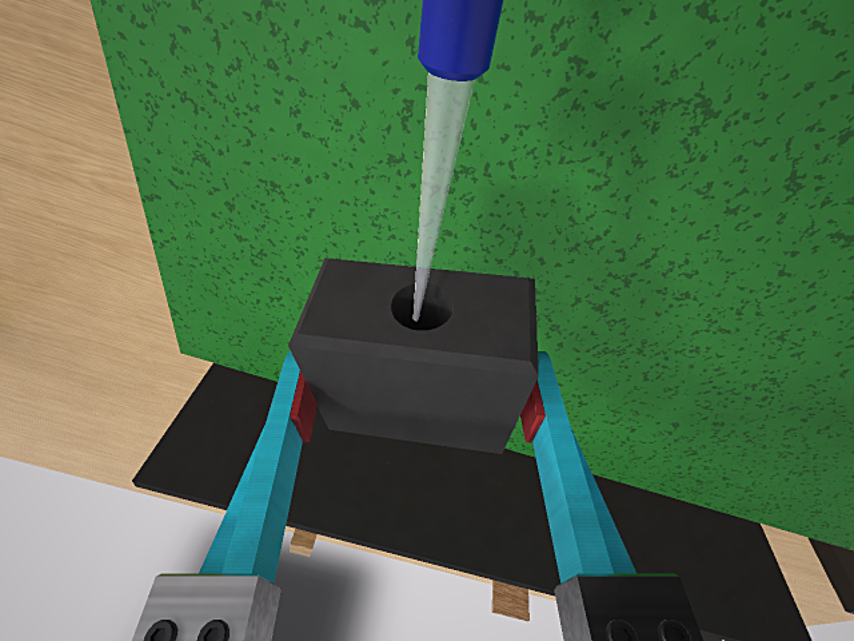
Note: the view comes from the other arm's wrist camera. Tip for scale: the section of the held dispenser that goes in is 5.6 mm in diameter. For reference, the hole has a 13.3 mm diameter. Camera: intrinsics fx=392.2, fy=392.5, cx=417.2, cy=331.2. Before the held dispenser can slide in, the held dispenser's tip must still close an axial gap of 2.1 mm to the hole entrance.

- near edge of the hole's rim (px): [422, 330]
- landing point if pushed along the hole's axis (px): [416, 325]
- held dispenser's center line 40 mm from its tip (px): [447, 101]
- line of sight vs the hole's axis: 40.3°
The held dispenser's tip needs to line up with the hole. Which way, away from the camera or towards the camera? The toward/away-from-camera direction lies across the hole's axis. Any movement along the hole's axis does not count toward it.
away
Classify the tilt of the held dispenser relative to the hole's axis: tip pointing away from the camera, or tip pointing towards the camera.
towards
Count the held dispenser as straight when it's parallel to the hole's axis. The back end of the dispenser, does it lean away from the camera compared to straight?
Yes
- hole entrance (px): [422, 305]
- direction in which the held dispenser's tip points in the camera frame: [-0.10, 0.64, 0.76]
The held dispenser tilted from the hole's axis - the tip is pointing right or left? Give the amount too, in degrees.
left, 6.5°
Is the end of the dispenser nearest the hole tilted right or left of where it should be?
left
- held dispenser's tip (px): [415, 318]
